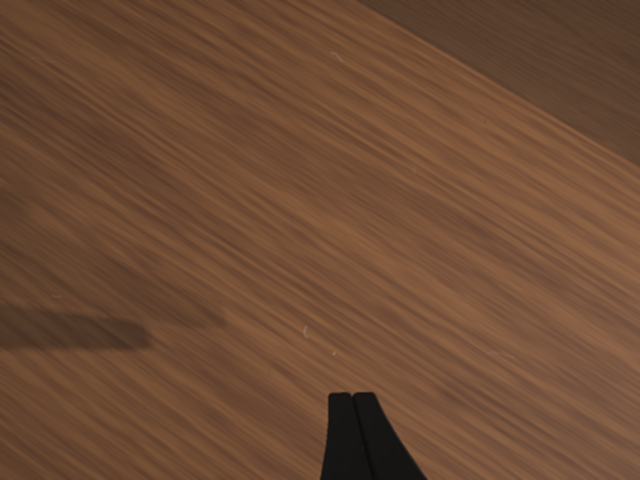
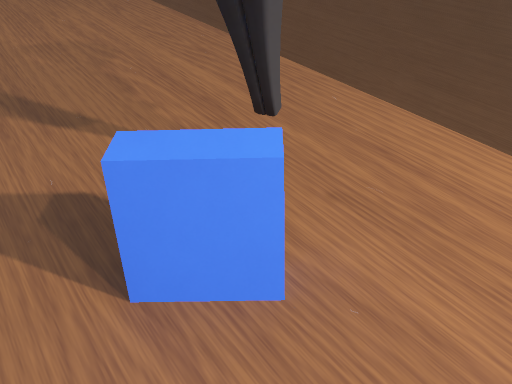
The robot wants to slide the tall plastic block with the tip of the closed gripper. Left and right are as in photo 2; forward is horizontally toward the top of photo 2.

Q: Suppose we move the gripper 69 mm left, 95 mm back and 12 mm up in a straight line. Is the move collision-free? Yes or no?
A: No
